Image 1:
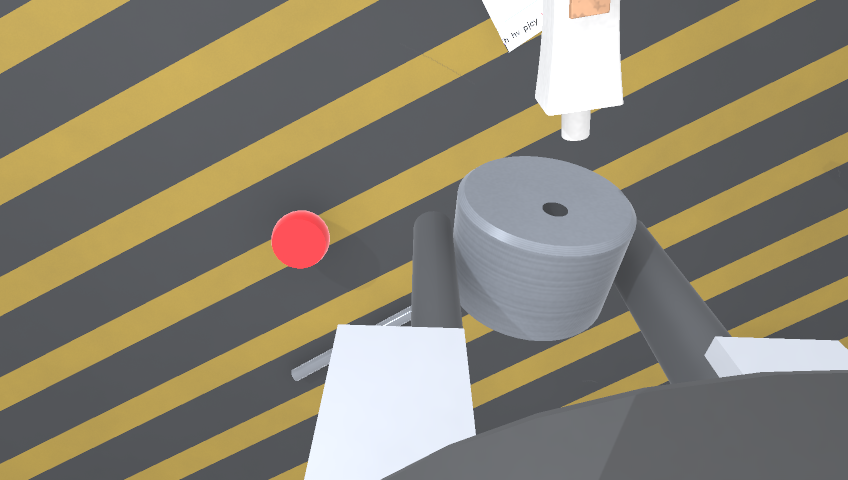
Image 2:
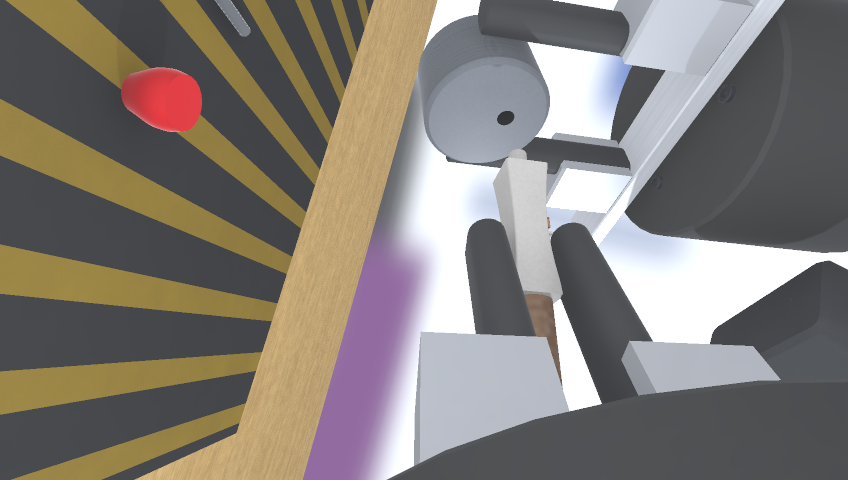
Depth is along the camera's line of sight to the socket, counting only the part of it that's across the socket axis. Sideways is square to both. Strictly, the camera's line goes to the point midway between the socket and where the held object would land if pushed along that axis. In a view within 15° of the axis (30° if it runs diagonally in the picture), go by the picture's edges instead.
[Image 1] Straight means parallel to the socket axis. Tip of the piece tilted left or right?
Right
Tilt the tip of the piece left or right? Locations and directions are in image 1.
Left
